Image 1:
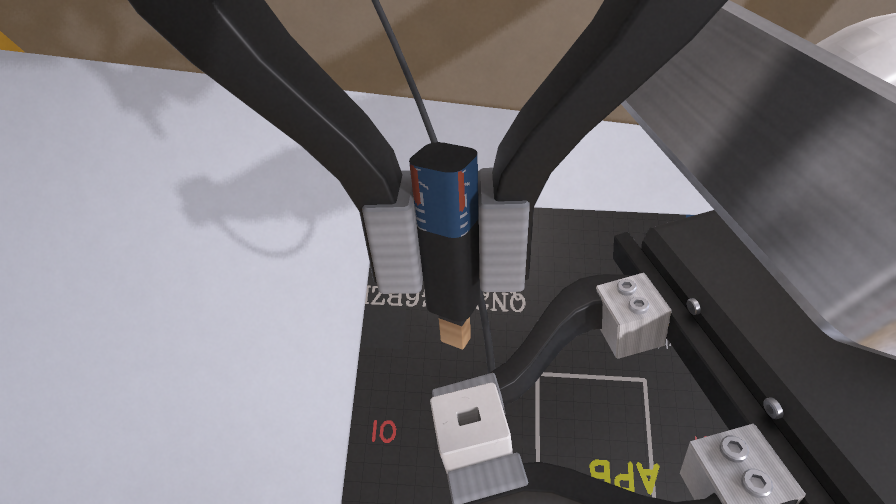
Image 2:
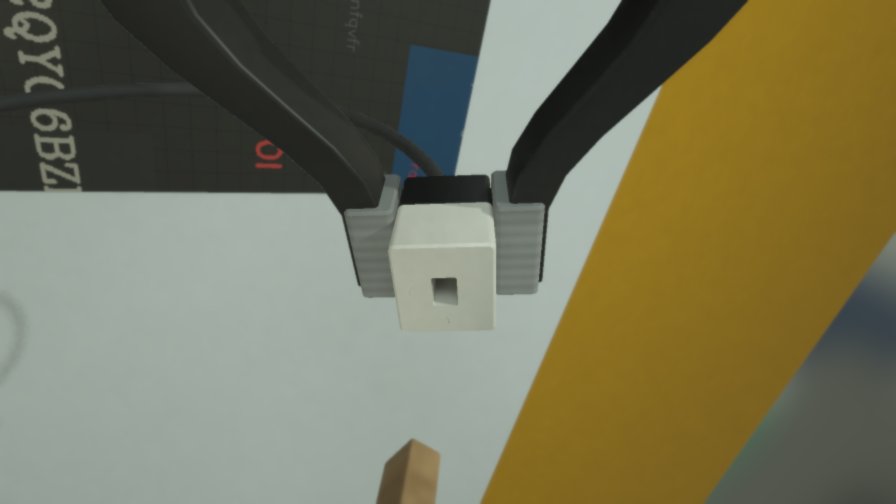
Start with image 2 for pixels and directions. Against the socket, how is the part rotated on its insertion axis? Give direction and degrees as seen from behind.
Clockwise 39°
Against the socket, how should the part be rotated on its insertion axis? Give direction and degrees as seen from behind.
Anticlockwise 39°
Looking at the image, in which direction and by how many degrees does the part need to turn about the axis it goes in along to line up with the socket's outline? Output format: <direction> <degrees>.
counterclockwise 39
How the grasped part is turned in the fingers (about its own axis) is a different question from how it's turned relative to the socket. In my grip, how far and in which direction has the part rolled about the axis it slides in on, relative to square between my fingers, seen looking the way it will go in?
26° clockwise
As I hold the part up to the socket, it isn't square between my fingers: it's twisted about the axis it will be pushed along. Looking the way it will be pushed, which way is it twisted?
Clockwise
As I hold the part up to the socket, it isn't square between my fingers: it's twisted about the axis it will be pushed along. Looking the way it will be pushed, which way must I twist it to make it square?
Counterclockwise
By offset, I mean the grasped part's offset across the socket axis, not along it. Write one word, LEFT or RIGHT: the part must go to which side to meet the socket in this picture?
RIGHT
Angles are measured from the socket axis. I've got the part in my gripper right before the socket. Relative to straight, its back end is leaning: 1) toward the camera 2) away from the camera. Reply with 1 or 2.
1
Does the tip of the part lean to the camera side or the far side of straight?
It leans to the far side, by 5°.
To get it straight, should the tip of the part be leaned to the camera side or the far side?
Lean it 5° to the camera side.
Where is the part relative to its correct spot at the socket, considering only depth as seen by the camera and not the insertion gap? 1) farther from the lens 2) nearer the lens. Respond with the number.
2
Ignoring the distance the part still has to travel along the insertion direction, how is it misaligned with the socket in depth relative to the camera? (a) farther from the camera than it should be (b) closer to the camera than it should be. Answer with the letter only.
b
